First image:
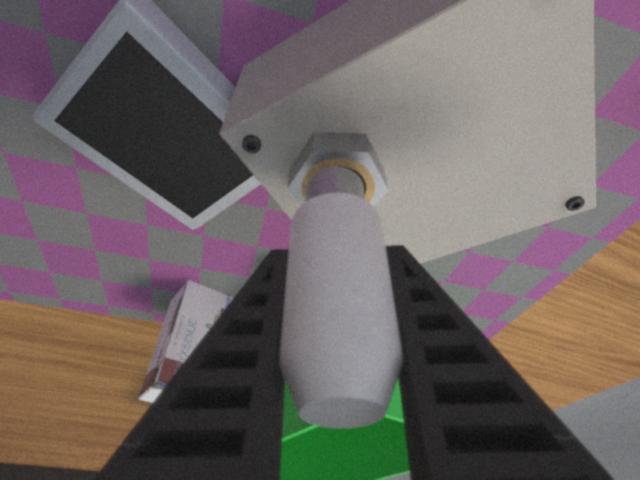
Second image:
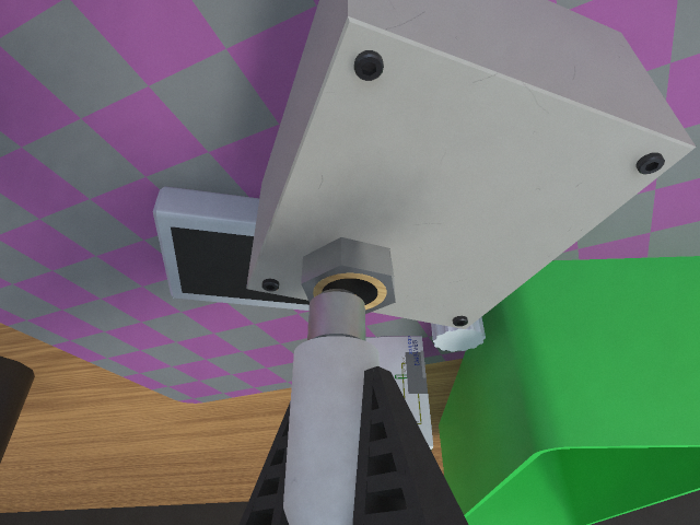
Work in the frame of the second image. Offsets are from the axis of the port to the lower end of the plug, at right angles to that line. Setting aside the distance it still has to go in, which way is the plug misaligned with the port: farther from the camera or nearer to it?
Nearer
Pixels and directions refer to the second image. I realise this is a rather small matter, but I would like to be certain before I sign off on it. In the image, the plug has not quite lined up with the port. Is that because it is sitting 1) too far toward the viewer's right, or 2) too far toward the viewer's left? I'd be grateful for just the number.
2
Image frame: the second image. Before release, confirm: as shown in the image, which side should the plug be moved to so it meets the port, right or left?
Right
